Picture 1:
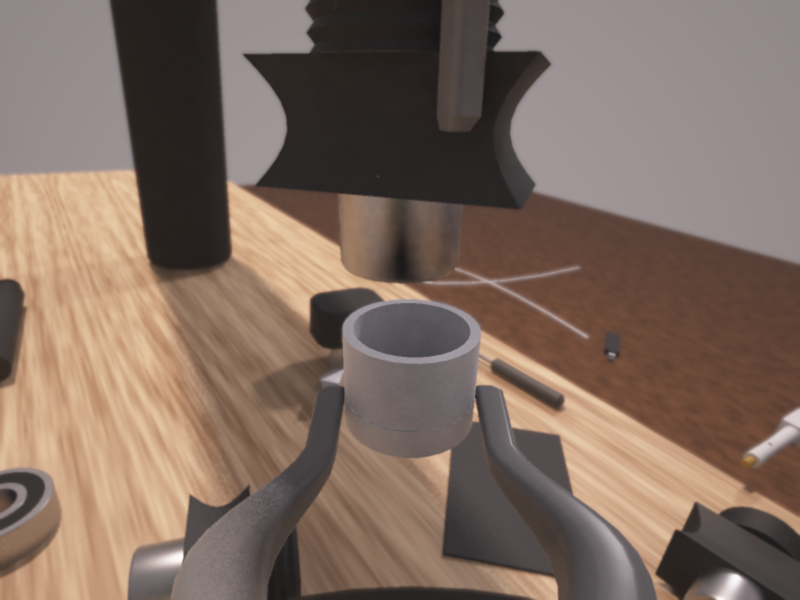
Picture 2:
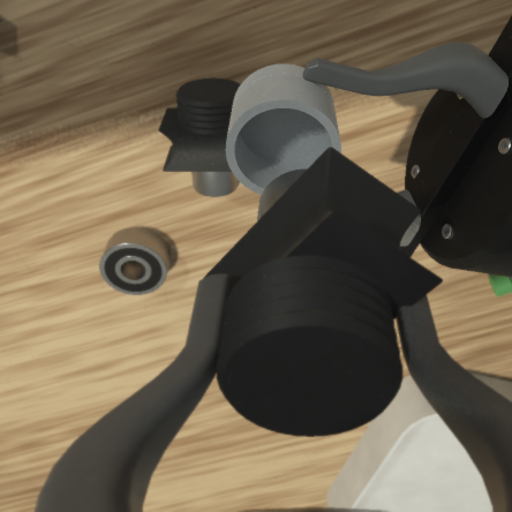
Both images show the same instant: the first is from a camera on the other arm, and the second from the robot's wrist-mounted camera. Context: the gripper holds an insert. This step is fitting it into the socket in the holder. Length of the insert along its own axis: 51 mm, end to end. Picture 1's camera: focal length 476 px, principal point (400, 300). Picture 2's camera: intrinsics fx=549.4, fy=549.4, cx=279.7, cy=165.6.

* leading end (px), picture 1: (399, 263)
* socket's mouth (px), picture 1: (411, 327)
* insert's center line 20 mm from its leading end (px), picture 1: (401, 158)
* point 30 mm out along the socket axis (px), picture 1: (416, 192)
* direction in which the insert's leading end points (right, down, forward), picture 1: [-0.02, 0.92, 0.39]
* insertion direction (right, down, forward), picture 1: [-0.02, 0.91, 0.41]
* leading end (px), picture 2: (305, 206)
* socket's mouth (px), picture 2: (283, 152)
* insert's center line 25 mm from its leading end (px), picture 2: (306, 278)
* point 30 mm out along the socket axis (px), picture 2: (283, 222)
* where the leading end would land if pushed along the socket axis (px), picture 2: (303, 167)
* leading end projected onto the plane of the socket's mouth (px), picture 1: (397, 341)
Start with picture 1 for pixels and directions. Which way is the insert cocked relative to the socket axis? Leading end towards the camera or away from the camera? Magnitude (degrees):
1° towards
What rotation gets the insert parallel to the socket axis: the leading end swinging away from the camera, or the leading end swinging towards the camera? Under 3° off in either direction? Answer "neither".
neither
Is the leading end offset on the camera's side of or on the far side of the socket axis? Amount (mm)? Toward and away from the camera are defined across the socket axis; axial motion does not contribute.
7 mm to the camera's side
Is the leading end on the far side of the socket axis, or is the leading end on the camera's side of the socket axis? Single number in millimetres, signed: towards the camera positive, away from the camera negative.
7
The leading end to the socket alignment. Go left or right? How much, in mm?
3 mm right
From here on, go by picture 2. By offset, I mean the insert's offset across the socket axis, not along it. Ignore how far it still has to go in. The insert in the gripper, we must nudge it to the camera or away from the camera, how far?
To the camera, 5 mm.
